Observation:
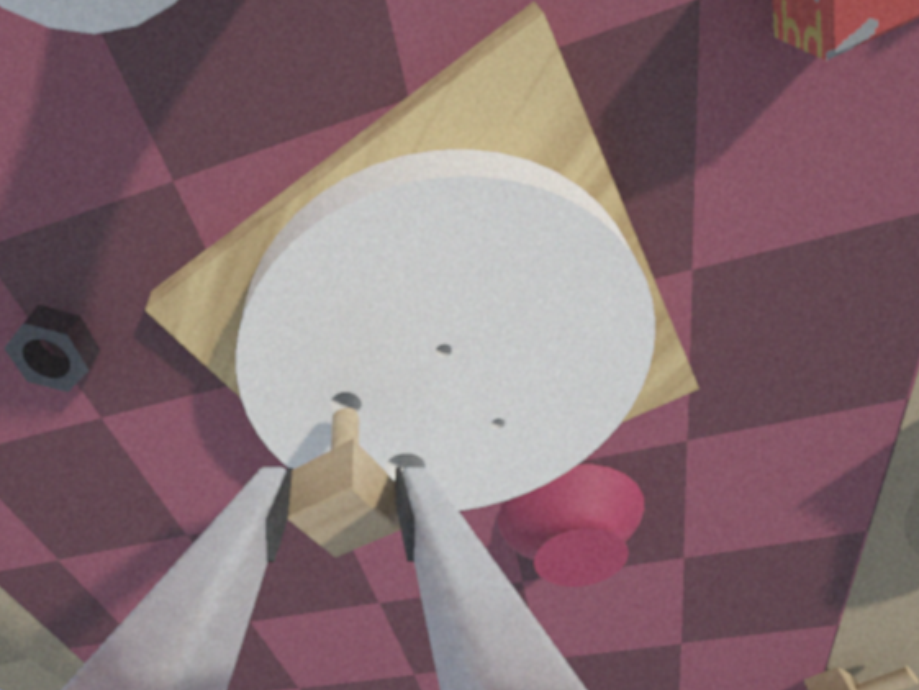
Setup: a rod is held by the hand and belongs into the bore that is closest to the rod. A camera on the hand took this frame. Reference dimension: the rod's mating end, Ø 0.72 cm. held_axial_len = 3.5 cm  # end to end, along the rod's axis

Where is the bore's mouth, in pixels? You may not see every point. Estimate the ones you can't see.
[345, 404]
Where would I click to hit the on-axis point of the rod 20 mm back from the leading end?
[344, 476]
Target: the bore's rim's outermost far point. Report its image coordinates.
[345, 416]
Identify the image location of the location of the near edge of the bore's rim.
[346, 391]
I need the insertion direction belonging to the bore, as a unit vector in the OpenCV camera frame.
[0.01, -0.73, 0.68]
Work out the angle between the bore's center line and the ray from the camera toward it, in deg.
40.7
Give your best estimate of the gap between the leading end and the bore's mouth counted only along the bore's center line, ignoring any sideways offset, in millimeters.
6
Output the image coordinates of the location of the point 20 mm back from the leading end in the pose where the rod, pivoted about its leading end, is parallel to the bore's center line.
[344, 476]
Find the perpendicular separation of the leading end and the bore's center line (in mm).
0
